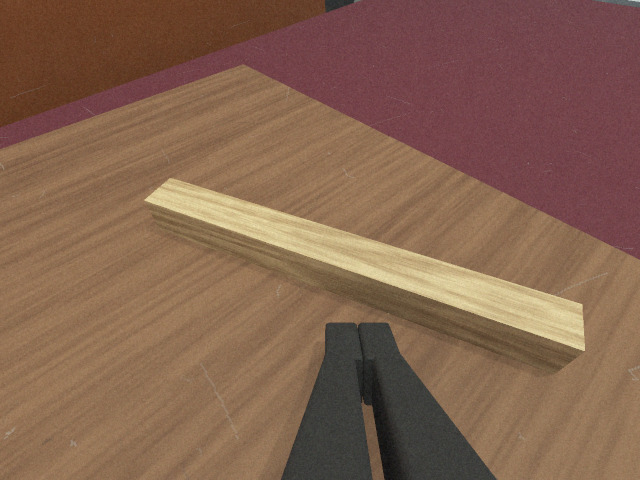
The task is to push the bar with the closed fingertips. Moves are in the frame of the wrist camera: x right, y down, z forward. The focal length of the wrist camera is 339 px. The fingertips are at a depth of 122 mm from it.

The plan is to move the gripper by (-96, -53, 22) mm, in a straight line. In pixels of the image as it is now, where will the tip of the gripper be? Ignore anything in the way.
(124, 202)

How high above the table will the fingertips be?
28 mm

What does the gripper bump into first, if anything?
Nothing

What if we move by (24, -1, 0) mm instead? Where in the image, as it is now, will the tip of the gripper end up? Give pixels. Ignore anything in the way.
(423, 339)

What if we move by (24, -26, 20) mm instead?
(409, 266)
